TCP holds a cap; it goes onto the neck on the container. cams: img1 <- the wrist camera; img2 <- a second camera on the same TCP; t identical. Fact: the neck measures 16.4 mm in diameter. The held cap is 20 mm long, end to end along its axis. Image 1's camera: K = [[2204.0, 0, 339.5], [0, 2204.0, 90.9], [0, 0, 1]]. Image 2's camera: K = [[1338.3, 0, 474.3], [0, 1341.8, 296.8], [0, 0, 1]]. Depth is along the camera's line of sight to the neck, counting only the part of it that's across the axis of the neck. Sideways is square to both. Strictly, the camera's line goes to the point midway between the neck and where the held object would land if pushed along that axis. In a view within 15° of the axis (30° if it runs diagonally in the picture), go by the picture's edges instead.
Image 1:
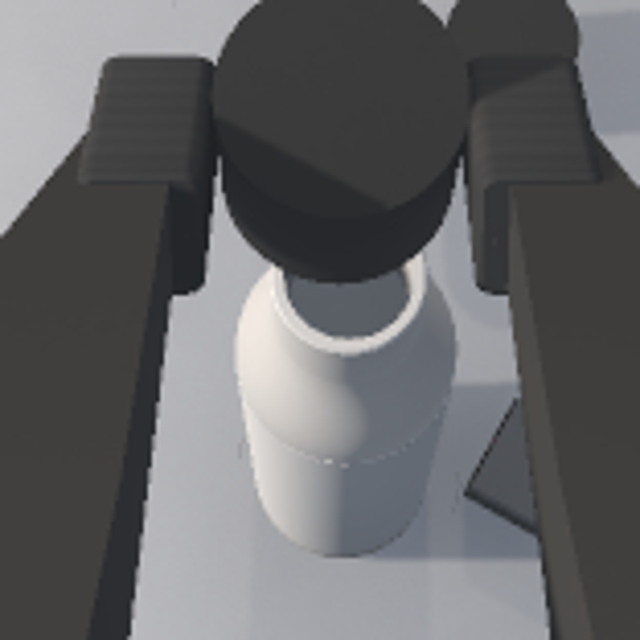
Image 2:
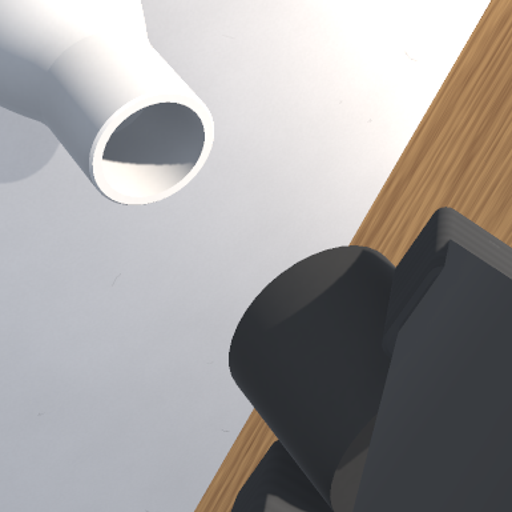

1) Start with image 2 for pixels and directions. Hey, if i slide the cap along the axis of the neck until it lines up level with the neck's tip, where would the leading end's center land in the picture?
(159, 141)
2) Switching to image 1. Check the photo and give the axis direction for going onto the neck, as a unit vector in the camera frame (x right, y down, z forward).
[-0.01, 0.34, 0.94]
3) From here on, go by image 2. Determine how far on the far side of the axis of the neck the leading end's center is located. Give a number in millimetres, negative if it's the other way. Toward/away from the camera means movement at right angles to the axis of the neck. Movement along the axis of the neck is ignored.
-0.6
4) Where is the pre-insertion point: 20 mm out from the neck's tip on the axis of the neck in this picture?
(236, 248)
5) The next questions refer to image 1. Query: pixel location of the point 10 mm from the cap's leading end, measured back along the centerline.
(339, 134)
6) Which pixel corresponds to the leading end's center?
(338, 171)
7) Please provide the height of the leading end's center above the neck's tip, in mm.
35.2
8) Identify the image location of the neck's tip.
(349, 275)
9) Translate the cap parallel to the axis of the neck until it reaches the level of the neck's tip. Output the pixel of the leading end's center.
(336, 276)
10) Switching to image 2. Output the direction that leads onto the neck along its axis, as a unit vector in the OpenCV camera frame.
[-0.59, -0.60, 0.54]
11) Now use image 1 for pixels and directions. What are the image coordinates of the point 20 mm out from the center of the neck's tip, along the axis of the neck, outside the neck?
(351, 220)
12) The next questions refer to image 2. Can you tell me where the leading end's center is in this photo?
(313, 322)
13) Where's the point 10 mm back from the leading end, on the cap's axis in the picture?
(365, 383)
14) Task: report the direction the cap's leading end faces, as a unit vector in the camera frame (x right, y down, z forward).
[-0.59, -0.61, 0.53]
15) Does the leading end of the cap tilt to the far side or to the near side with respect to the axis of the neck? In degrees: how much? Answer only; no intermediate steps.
0.6° to the near side
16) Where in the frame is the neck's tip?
(154, 150)
